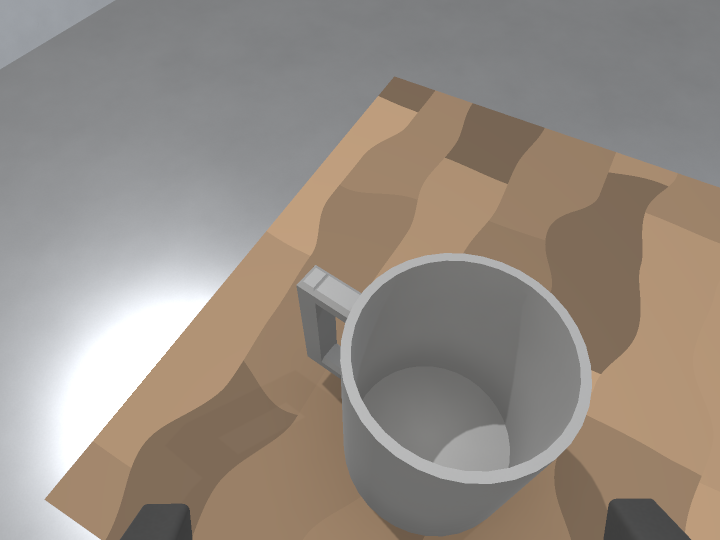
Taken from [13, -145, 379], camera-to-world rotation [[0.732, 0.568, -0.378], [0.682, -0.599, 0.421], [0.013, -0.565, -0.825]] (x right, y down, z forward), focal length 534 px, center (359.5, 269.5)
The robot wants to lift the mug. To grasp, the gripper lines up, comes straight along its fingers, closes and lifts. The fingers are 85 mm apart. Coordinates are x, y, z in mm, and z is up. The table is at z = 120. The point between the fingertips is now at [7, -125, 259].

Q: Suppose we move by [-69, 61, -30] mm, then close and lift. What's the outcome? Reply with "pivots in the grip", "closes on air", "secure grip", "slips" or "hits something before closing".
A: closes on air

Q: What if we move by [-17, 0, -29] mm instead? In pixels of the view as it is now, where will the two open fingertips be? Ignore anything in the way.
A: [179, 497] and [503, 493]

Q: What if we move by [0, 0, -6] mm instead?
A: [199, 532] and [594, 527]
